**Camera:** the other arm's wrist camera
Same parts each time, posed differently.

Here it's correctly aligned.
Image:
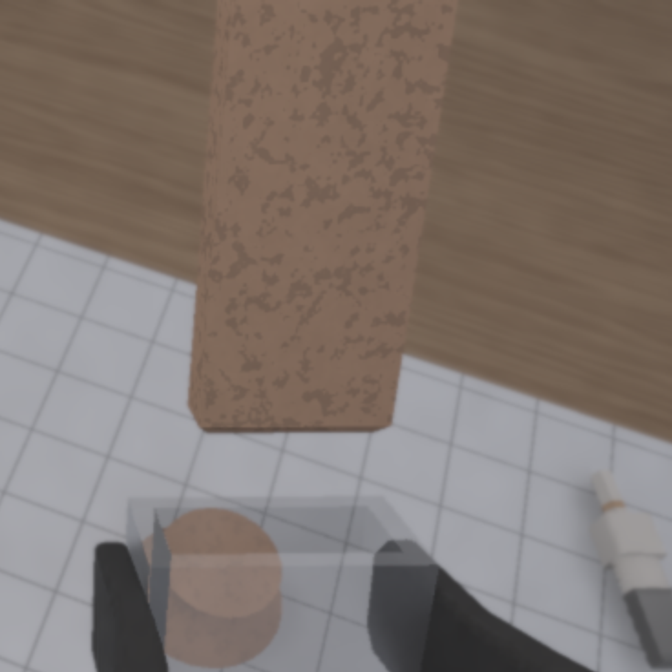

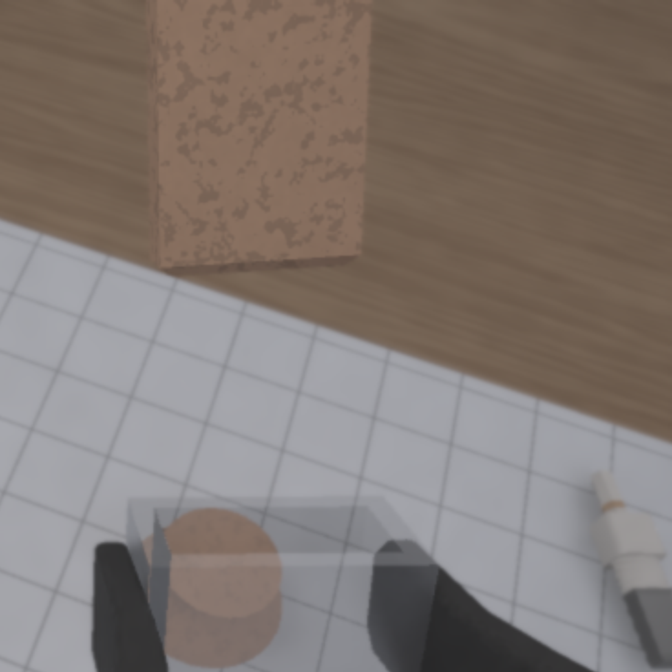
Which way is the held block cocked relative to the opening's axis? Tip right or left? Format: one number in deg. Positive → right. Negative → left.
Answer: 5

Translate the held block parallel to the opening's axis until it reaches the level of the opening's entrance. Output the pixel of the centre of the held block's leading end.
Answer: [228, 519]

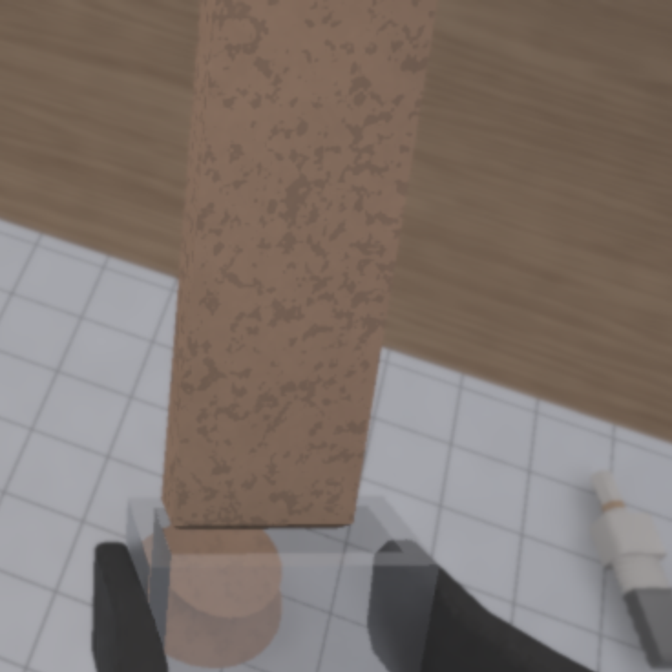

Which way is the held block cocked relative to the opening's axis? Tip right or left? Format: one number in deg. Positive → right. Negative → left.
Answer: -1

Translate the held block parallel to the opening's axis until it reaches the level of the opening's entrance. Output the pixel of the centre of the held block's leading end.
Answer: [253, 522]

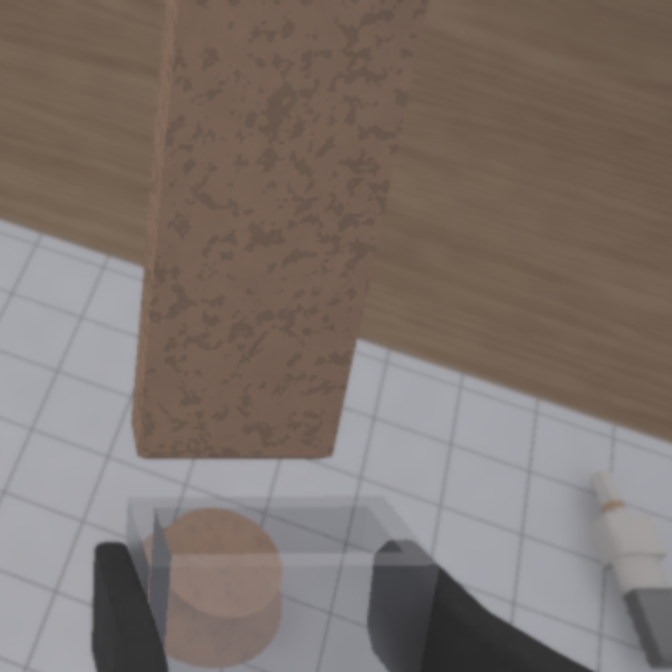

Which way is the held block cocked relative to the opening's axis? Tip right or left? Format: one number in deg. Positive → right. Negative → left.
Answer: -3

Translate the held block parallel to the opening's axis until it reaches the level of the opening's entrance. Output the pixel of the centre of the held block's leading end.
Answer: [219, 537]

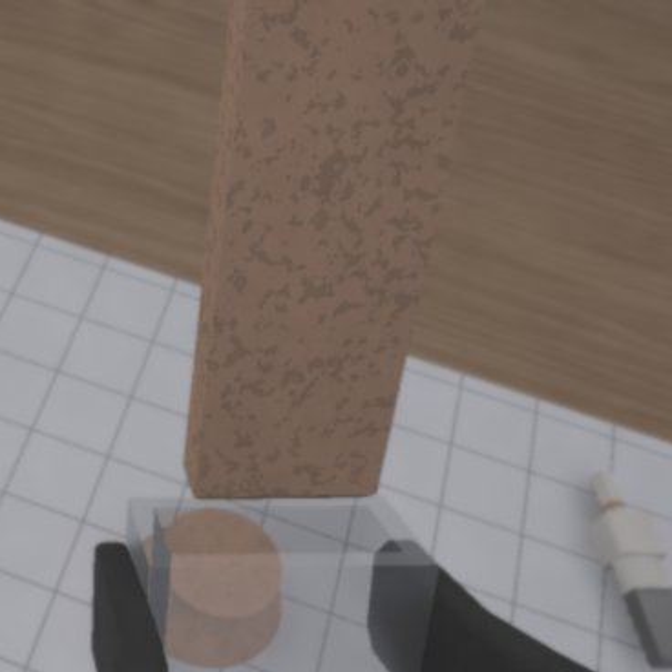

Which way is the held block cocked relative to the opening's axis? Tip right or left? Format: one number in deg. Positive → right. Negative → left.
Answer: -2

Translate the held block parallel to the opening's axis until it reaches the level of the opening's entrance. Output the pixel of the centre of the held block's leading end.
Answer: [272, 519]

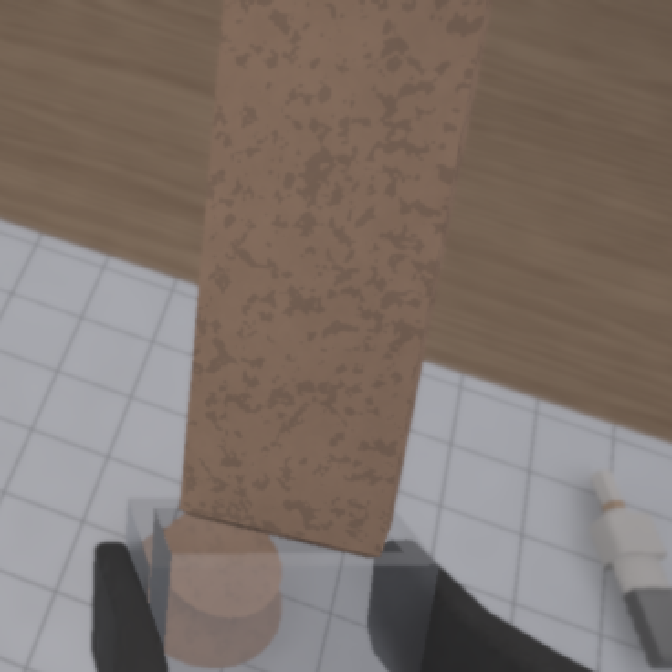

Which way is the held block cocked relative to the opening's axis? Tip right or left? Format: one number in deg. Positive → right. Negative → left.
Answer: -1

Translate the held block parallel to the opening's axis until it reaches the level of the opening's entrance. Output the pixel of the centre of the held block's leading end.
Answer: [277, 566]

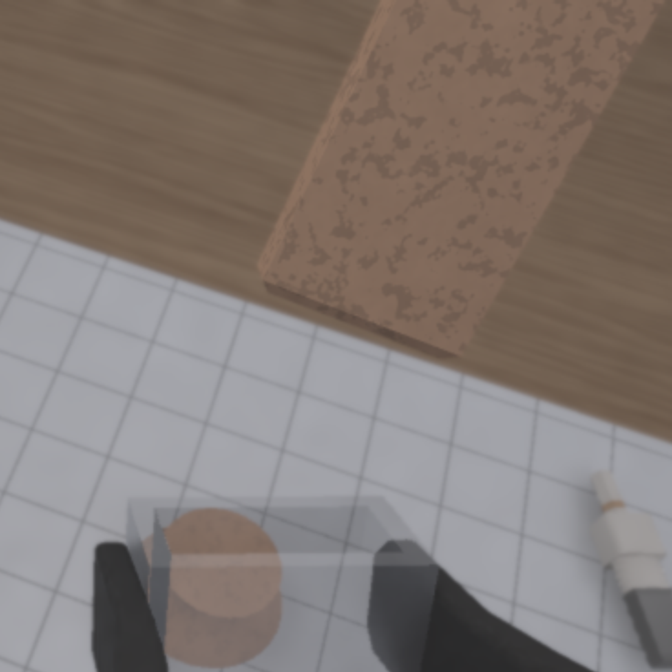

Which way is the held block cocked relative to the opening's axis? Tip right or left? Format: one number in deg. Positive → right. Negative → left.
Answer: -19

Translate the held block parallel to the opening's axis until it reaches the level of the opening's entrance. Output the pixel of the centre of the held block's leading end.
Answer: [319, 552]

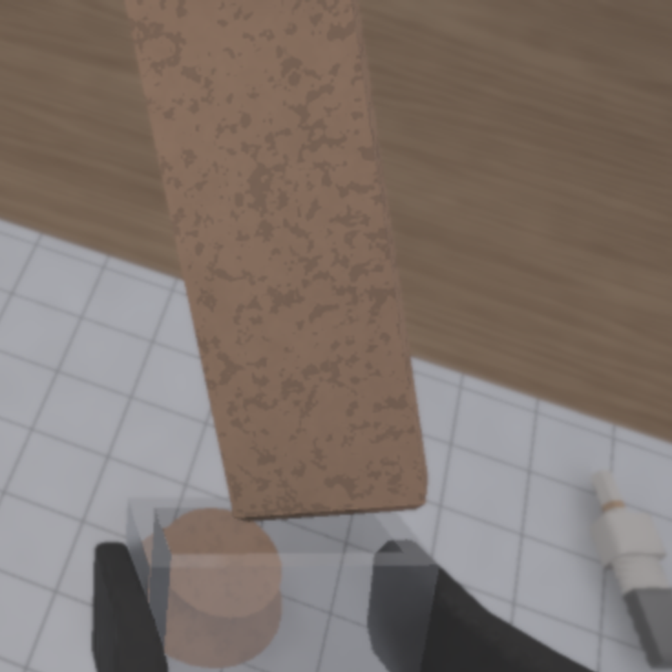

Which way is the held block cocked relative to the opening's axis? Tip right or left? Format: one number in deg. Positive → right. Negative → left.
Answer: 15

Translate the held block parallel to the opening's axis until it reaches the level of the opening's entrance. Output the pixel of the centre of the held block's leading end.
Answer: [328, 528]
